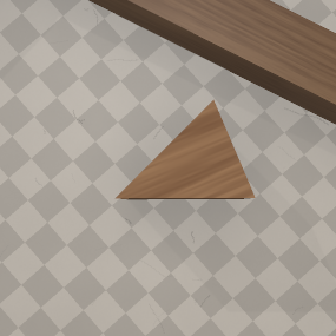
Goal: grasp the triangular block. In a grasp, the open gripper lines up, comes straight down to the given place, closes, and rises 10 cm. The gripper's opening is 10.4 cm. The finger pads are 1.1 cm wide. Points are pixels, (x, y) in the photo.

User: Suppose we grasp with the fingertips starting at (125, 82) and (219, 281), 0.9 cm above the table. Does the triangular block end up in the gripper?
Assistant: Yes.
